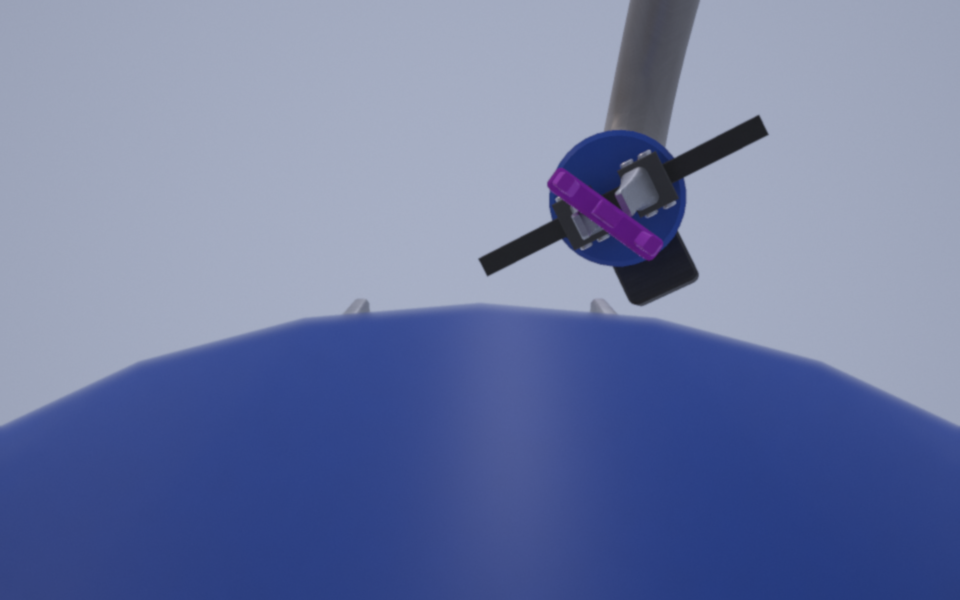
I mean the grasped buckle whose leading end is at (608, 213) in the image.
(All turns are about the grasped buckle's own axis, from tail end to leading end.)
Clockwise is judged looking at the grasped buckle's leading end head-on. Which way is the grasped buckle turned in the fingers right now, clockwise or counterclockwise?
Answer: Counterclockwise
